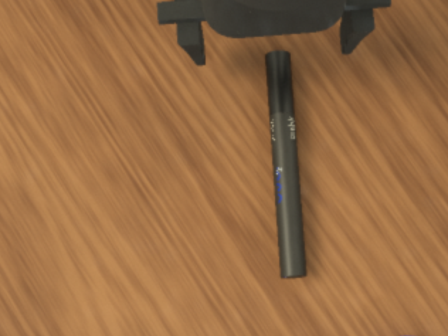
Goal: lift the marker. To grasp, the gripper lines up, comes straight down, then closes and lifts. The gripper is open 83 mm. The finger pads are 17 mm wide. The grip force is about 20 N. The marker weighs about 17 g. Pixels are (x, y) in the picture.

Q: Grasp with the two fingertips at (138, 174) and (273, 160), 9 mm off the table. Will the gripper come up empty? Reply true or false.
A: true
